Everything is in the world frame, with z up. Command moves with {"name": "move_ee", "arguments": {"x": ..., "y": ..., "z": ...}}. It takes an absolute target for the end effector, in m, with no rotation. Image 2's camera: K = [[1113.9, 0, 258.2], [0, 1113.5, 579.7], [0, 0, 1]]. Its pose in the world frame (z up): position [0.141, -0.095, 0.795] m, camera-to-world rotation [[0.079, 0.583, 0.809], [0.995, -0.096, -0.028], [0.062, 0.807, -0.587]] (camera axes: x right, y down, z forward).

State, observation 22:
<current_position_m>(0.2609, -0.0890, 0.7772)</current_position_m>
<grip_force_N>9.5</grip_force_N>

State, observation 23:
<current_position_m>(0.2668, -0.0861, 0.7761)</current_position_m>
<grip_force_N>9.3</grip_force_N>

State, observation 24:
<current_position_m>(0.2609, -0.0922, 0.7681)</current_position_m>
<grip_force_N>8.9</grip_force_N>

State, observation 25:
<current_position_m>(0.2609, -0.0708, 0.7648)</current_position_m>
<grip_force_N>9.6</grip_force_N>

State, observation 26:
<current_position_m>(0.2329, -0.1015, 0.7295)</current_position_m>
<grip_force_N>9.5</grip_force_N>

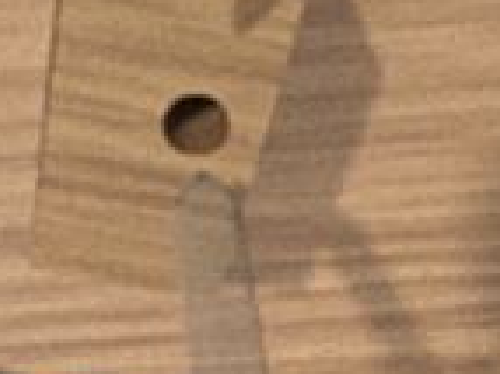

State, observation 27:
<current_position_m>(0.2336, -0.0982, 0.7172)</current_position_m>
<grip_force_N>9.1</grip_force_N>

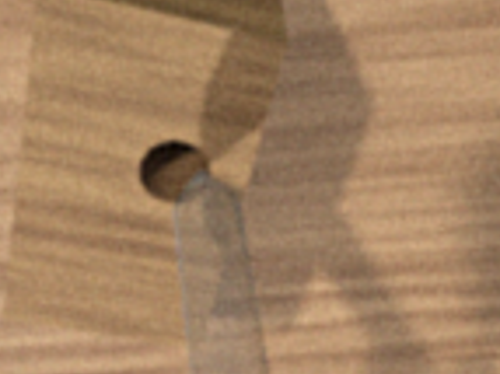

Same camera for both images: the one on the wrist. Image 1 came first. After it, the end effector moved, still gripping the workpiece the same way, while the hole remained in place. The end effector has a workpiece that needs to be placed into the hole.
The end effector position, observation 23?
(0.2668, -0.0861, 0.7761)
